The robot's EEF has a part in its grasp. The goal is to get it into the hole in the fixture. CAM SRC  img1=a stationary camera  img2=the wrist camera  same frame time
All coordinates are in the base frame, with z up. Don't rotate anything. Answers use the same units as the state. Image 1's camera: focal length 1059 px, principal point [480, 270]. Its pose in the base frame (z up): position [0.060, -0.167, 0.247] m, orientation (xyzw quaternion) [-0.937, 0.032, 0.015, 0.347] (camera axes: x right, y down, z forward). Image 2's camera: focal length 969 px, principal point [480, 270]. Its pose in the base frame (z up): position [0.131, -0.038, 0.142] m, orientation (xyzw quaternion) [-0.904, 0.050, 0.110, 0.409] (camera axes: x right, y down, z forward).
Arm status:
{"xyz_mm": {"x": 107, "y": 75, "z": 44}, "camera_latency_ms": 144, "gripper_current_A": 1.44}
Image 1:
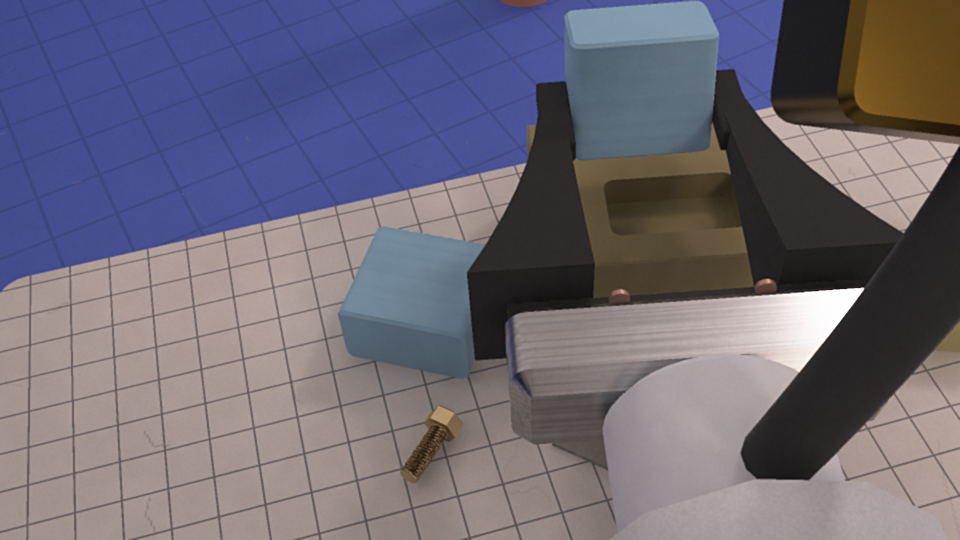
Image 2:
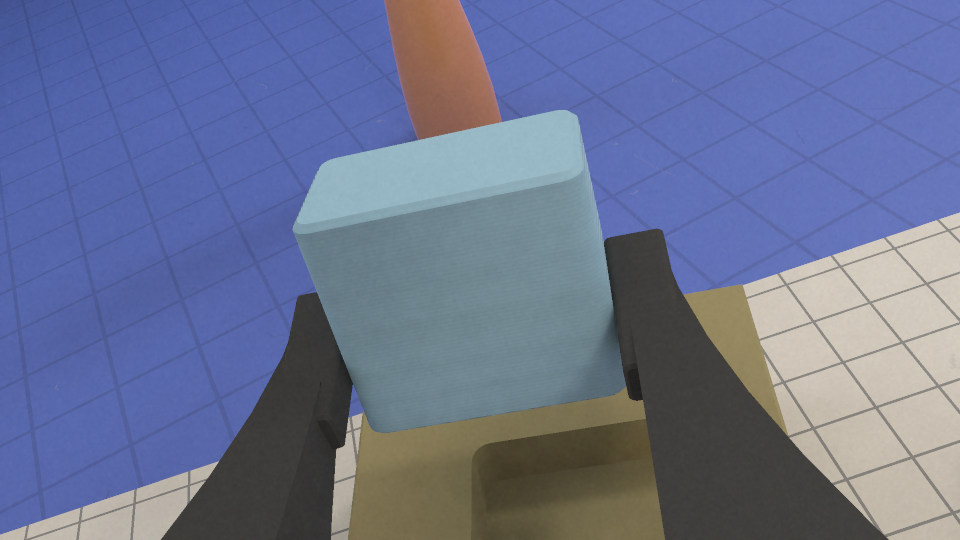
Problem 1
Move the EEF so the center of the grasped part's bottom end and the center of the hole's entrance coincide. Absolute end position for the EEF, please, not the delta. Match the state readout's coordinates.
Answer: {"x": 118, "y": 65, "z": 25}

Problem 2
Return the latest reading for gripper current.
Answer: 1.44 A
